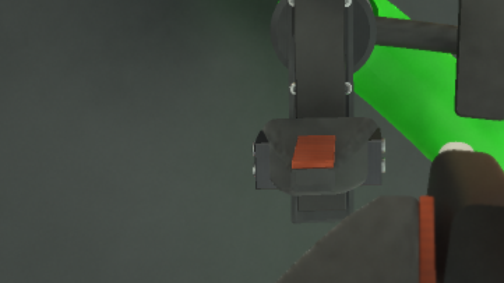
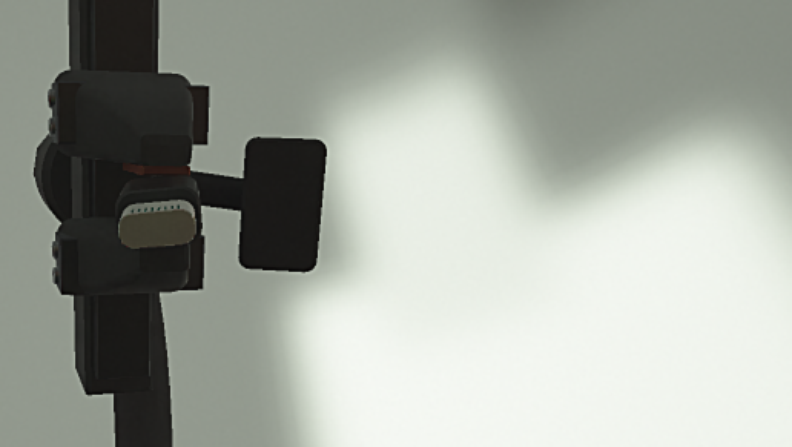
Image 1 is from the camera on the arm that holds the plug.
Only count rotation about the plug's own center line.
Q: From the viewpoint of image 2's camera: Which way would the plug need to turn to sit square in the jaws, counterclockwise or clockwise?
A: Clockwise
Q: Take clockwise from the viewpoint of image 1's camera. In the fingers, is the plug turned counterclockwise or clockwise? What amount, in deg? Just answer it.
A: Clockwise, 6 deg
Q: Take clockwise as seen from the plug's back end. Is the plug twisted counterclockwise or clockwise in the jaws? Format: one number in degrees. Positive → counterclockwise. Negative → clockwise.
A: -6
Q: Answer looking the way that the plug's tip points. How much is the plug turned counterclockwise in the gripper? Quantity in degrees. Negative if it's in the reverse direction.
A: -6
